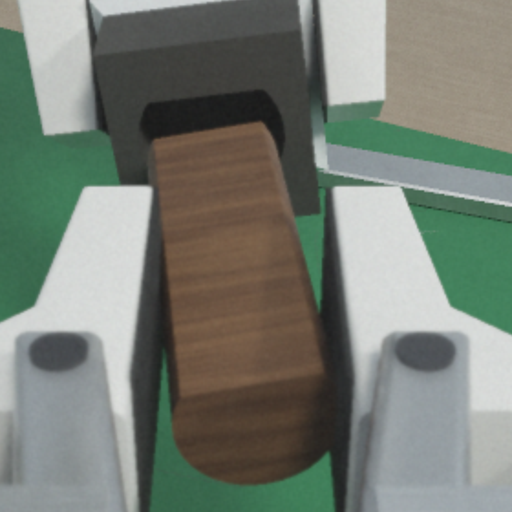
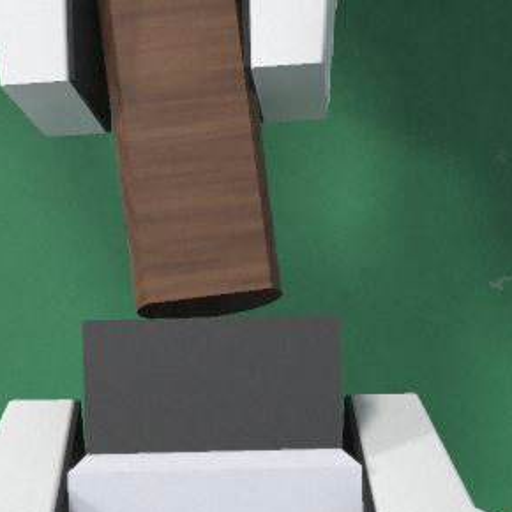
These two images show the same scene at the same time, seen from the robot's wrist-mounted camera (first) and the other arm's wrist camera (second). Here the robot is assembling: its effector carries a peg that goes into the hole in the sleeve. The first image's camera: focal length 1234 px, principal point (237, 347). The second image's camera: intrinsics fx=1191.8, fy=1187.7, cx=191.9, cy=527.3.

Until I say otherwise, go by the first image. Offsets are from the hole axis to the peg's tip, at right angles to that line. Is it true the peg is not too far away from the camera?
No

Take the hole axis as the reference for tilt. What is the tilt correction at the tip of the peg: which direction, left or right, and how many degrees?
Right, 6°

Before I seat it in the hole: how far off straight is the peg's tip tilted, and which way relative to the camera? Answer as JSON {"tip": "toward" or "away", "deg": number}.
{"tip": "toward", "deg": 2}
